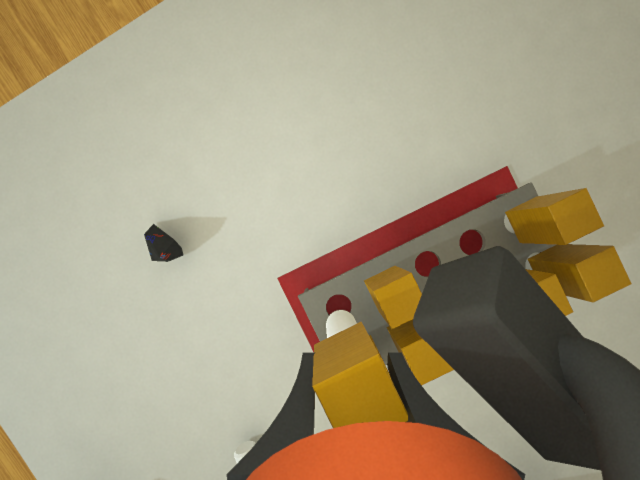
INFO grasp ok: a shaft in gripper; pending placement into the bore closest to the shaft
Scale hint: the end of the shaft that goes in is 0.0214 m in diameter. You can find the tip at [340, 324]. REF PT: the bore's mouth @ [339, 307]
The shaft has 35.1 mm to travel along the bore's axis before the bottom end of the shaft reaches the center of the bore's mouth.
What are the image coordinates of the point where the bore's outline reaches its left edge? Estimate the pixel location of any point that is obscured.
[325, 307]

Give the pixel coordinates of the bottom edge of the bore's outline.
[339, 320]

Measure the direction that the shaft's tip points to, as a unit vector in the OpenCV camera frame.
[-0.01, 0.00, 1.00]

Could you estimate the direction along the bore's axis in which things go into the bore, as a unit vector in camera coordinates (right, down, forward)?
[0.00, -0.02, 1.00]

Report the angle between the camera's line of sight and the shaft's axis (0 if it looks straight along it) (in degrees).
15°

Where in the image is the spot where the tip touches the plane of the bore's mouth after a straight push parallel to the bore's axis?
[338, 312]

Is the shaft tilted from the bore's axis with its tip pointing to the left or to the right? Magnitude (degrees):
left, 1°

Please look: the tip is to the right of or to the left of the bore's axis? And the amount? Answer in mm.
left, 1 mm

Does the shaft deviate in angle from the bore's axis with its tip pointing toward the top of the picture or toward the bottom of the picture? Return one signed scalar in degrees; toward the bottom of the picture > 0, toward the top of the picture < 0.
1

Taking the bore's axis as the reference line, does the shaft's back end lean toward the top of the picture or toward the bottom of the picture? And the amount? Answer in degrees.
up, 1°

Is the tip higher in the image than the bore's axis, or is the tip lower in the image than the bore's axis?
lower

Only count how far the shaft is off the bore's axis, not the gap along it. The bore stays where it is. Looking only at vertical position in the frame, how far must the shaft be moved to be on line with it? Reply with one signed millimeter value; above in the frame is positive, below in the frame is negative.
+4 mm

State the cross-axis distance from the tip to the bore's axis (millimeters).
4 mm
